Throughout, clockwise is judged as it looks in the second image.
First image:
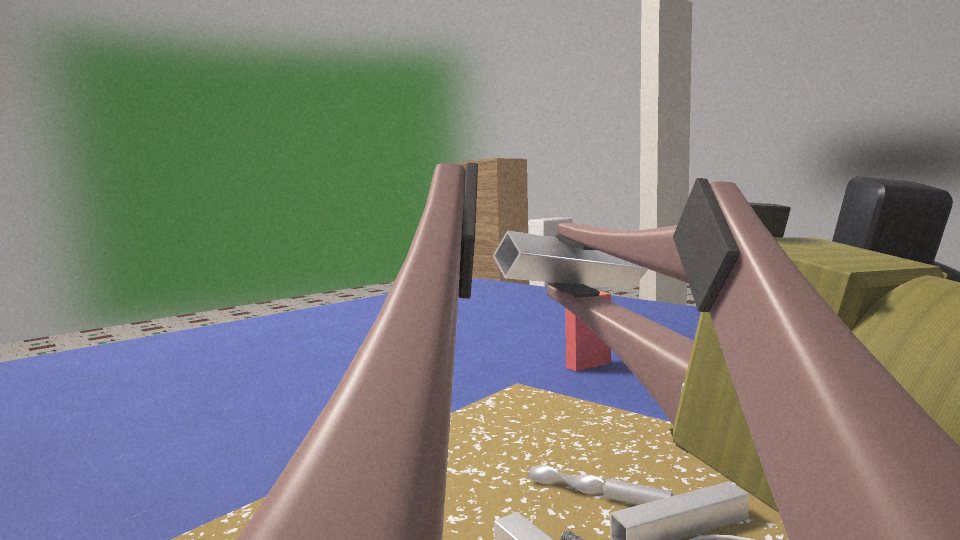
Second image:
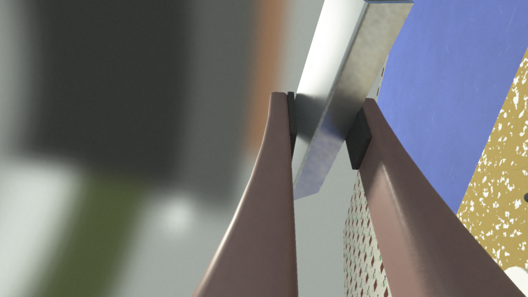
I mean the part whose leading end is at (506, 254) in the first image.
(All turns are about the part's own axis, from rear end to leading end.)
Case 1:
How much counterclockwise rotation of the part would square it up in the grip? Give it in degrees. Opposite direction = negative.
-26
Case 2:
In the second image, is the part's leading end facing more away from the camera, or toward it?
Away
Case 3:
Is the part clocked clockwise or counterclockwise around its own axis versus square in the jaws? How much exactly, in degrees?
26° counterclockwise
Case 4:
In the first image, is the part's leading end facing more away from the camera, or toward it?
Toward
